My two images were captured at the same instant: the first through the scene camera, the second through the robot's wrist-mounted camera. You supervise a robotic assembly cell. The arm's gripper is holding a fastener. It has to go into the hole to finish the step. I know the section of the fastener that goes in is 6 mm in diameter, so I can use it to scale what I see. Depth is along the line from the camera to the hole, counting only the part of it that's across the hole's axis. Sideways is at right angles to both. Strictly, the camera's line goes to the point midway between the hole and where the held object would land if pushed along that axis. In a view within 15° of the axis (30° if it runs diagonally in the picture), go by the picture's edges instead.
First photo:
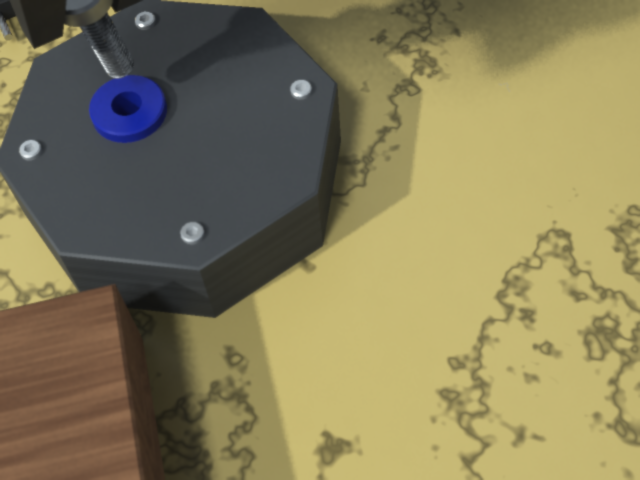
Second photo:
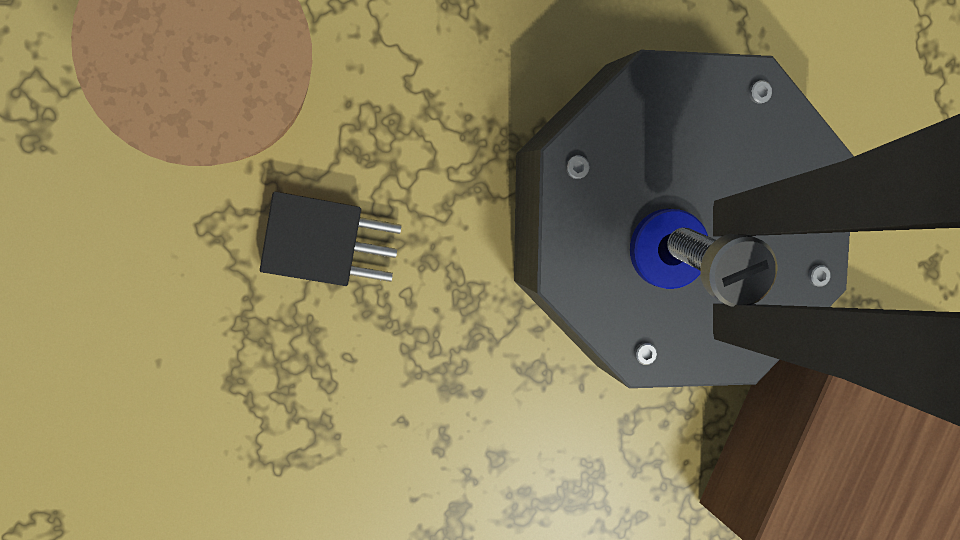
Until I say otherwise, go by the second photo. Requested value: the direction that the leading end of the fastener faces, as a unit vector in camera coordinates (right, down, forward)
[-0.18, -0.23, 0.96]

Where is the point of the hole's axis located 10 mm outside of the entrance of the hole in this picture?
(696, 253)

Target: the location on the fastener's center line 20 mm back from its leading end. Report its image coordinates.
(733, 267)

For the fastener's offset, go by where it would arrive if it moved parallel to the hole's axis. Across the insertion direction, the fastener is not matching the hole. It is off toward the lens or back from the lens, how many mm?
Toward the lens, 2.3 mm.

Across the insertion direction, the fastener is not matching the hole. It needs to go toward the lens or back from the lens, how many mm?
Back from the lens, 2.3 mm.

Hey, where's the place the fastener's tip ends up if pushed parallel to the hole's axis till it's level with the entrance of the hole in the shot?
(663, 239)

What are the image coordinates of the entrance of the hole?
(673, 249)

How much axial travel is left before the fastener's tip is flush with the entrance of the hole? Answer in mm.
8.2 mm

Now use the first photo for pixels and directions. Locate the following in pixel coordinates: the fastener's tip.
(120, 66)

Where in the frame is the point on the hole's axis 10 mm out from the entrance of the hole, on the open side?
(115, 71)

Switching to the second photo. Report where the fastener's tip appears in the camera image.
(681, 242)

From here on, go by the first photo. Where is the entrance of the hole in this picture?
(126, 103)

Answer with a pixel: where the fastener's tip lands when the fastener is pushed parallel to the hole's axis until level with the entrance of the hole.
(129, 92)

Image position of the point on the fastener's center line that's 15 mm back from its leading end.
(93, 19)
